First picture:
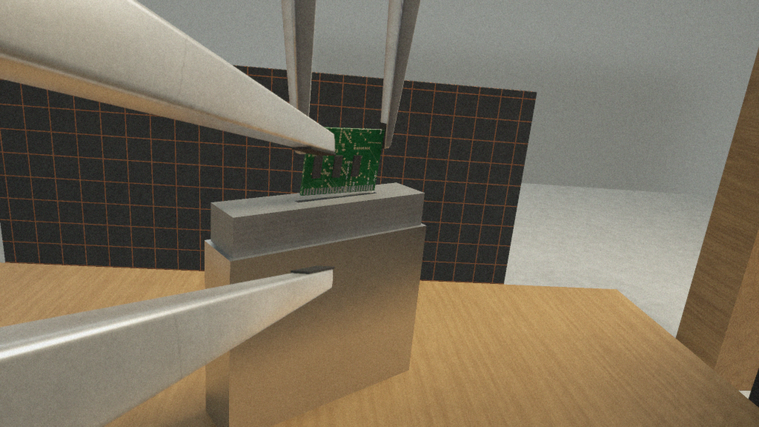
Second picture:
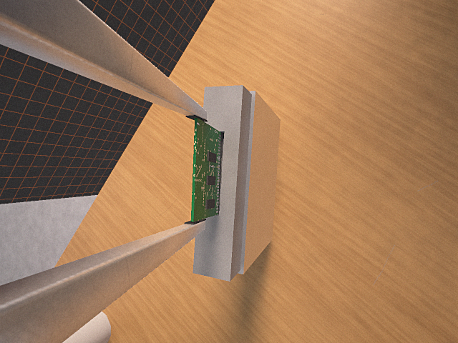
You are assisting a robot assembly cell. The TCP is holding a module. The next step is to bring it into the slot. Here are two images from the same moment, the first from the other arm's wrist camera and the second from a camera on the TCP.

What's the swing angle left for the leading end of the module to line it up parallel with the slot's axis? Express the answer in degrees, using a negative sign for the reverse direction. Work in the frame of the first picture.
-4
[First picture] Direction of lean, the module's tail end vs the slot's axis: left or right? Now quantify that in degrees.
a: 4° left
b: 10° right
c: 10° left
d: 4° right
d
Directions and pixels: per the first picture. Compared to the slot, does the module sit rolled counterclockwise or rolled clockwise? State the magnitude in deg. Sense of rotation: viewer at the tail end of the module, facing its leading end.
Counterclockwise, 3°
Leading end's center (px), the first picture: (339, 192)
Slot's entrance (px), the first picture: (338, 196)
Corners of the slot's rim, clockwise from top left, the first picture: (295, 201), (373, 191), (376, 193), (298, 202)
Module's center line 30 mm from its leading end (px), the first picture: (346, 142)
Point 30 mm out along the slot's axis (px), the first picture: (341, 146)
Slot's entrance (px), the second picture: (219, 173)
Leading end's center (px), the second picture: (218, 173)
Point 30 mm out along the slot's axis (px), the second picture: (198, 173)
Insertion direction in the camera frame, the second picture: [0.35, 0.01, 0.94]
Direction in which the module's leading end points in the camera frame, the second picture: [0.30, 0.06, 0.95]
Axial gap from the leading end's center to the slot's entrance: 2.6 mm
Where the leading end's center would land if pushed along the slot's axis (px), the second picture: (219, 173)
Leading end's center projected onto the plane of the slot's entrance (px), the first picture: (338, 196)
